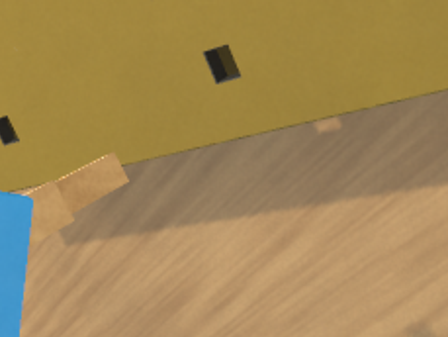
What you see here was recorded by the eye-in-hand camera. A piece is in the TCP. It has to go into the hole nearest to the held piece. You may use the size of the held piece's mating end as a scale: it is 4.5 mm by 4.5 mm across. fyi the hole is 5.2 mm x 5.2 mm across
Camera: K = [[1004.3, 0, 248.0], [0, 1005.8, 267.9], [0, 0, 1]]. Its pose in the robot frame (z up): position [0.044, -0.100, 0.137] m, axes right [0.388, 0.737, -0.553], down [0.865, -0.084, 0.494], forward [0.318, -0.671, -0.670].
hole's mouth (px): [221, 64]
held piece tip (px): [112, 170]
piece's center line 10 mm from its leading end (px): [61, 198]
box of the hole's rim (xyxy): [203, 45, 240, 83]
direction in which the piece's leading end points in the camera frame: [0.58, -0.43, 0.69]
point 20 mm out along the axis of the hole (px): [142, 114]
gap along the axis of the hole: 29.7 mm
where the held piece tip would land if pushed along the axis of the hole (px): [233, 90]
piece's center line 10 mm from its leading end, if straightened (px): [63, 203]
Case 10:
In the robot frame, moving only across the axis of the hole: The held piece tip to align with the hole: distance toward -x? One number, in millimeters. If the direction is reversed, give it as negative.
4.3
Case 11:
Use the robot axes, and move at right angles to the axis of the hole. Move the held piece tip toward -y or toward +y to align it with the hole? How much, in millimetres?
-y, 0.1 mm
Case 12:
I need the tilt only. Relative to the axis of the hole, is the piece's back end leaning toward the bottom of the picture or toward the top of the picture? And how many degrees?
up, 4°
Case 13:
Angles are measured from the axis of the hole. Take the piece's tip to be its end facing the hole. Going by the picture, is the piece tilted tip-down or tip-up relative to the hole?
tip-down
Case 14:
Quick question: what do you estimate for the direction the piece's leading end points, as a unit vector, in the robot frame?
[0.07, 0.00, -1.00]
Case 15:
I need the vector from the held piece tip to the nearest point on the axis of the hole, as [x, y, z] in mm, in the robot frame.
[-4.3, -0.1, 0.0]
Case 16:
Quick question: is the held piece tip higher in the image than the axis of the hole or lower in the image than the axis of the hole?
lower
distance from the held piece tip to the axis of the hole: 4.3 mm
